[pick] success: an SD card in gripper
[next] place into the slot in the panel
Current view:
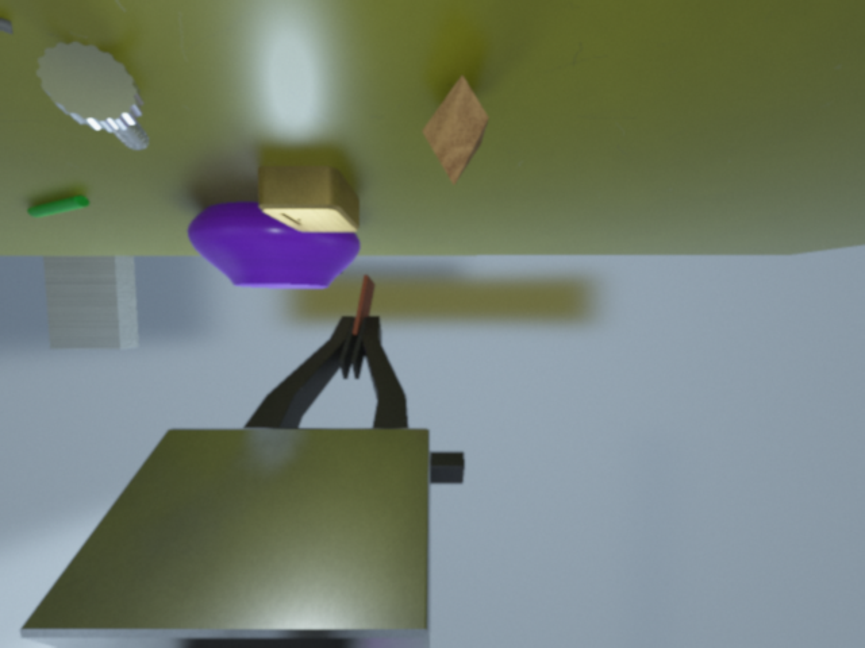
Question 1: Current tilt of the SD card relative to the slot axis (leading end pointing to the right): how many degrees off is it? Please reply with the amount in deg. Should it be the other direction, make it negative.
12
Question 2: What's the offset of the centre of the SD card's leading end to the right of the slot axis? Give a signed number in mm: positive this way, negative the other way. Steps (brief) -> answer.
Leading end at (370, 279), slot at (291, 219)
Gap along the axis ≈ 33.3 mm
Pushed straight in, it lands at (369, 219)
Its miss has a component of 78.0 px to the right
Scale that way ≈ 1.88 px/mm
Offset = 78.0 / 1.88 = 41.5 mm
=> 41.5
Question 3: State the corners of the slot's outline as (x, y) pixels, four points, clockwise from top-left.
(278, 213), (284, 213), (303, 224), (298, 224)
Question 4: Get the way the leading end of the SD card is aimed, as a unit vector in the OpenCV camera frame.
[0.17, -0.98, 0.08]
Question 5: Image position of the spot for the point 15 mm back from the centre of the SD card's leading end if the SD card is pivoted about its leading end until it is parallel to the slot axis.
(370, 306)
